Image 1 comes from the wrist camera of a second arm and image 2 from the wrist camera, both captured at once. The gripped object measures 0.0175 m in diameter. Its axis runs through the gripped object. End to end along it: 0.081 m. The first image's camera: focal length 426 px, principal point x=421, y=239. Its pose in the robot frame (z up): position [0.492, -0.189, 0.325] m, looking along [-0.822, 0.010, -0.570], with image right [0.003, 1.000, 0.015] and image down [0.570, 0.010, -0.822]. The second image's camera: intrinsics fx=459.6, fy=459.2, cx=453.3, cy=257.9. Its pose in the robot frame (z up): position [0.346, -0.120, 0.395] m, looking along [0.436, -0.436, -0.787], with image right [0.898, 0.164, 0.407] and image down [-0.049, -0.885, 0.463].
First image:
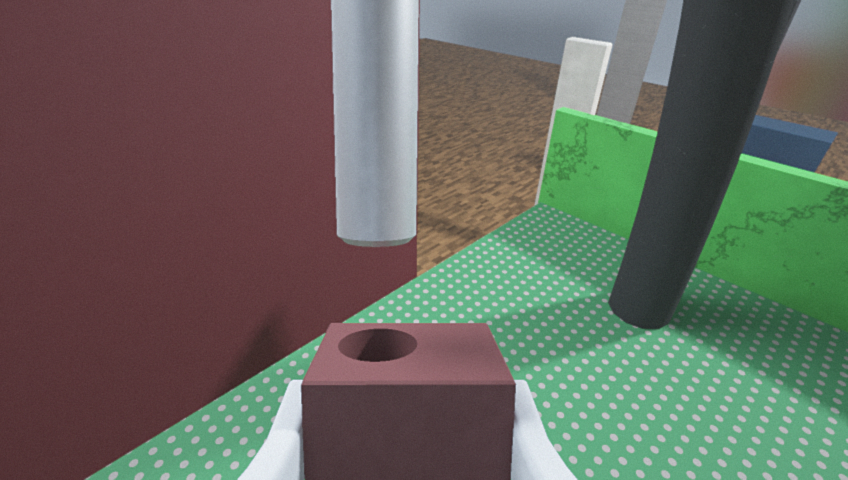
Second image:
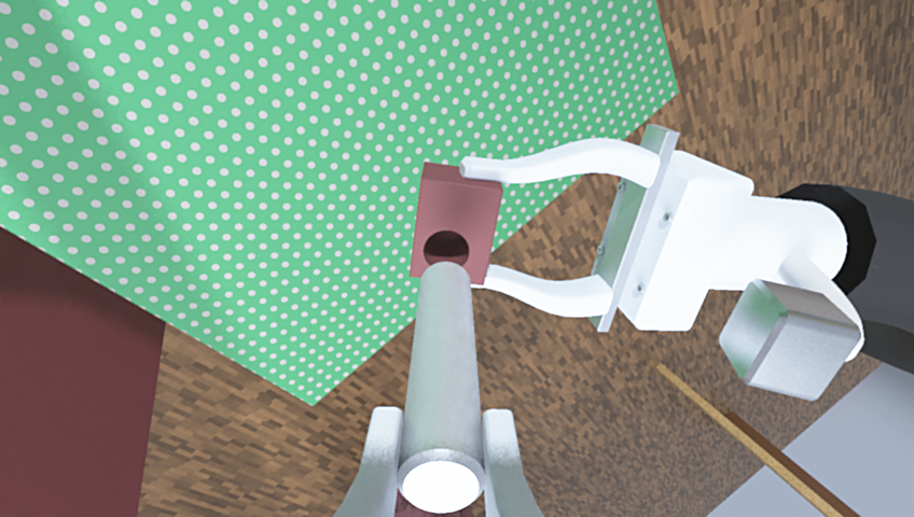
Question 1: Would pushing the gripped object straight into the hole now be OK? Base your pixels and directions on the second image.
Yes. It's lined up and straight, so guide it straight in.
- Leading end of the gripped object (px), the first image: x=376, y=240
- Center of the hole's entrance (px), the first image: x=378, y=343
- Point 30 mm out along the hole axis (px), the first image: x=377, y=217
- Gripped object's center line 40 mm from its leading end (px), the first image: x=375, y=51
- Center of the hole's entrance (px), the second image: x=446, y=251
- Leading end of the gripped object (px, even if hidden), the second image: x=445, y=282
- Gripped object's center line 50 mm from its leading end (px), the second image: x=443, y=378
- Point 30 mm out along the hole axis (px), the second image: x=445, y=289
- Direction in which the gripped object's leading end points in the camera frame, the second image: [-0.01, -0.44, 0.90]
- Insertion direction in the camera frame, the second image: [0.00, -0.44, 0.90]
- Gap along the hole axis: 24.8 mm
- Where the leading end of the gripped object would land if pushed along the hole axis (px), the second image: x=446, y=251
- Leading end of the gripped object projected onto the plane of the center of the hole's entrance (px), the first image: x=377, y=343
